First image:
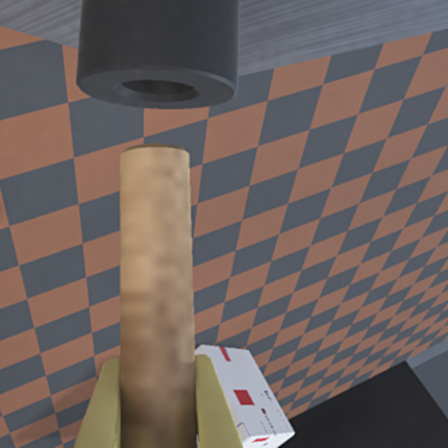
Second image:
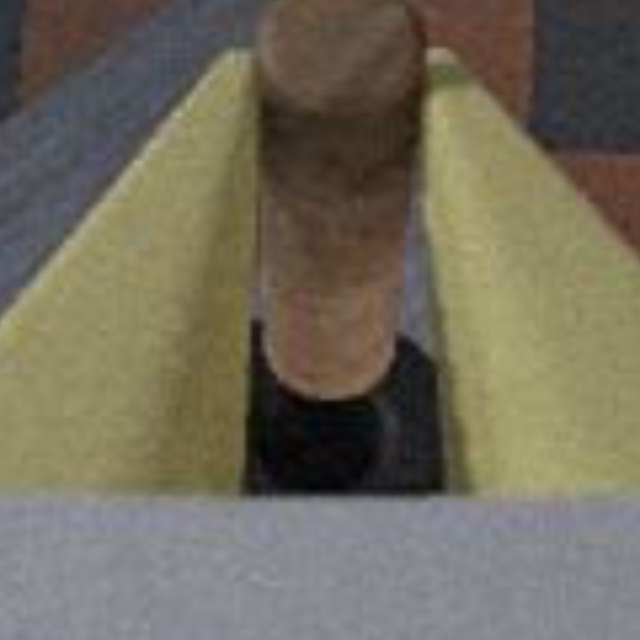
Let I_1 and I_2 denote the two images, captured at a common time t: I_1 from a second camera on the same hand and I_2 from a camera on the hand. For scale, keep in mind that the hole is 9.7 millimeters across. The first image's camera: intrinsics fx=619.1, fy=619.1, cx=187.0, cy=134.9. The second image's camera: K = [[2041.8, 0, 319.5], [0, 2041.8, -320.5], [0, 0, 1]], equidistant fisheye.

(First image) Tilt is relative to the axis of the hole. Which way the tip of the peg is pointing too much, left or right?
It points too much to the left.
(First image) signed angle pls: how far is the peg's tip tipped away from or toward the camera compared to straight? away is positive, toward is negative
+5°
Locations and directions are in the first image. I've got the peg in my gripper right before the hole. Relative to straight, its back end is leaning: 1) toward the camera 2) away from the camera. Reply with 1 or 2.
1
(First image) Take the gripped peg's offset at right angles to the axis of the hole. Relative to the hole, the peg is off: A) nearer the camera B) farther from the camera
B
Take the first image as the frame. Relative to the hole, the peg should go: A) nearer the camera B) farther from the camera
A
